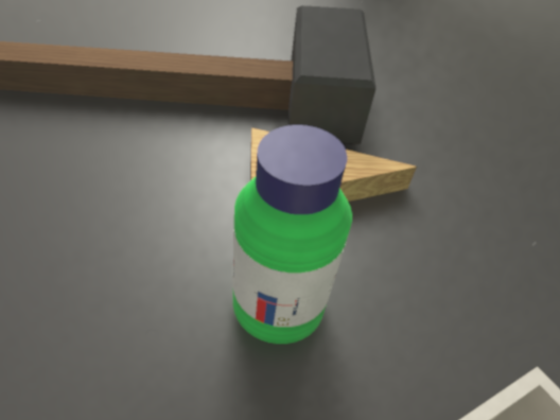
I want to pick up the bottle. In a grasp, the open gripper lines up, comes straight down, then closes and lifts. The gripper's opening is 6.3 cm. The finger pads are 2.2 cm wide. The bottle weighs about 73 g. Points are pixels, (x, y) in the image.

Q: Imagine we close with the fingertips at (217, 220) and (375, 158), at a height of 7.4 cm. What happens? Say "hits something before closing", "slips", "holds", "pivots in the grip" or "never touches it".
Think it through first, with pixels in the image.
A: Way in: clear.
The fingers overlap it by 1.4 cm from their tips.
Width at the pads: 2.7 cm
Once gripped, the pads press on it head-on.
Weight: about 73 g
Center of mass: (286, 249), 0.1 cm horizontally from the middle of where it's gripped
The pads can hold that.
Answer: holds
